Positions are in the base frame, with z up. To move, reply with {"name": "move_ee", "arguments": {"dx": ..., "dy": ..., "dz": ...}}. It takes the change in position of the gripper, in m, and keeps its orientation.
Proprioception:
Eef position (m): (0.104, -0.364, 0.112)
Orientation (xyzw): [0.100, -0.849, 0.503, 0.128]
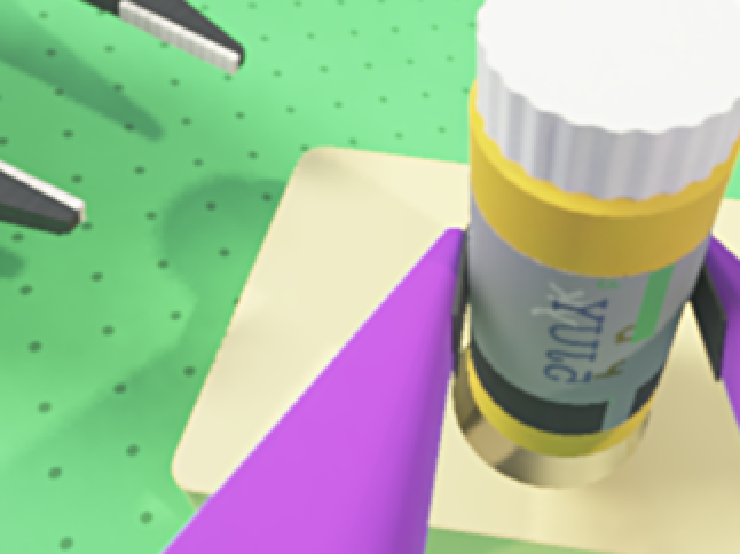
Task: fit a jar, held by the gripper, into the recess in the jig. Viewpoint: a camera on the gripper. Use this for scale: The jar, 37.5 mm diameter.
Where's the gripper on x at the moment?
0.104 m
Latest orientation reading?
[0.100, -0.849, 0.503, 0.128]
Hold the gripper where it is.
{"name": "move_ee", "arguments": {"dx": 0.000, "dy": 0.000, "dz": 0.000}}
